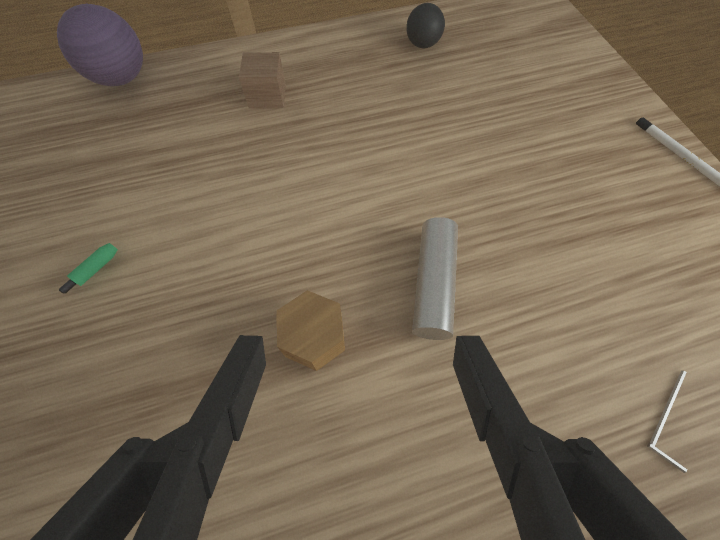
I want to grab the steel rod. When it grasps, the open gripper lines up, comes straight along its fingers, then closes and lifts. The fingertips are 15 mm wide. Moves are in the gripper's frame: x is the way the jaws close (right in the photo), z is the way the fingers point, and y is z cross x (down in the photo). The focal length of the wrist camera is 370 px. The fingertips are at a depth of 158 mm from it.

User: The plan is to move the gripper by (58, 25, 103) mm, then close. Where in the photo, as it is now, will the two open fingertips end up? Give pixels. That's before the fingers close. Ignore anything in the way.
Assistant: (384, 290) and (499, 290)

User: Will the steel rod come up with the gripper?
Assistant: Yes
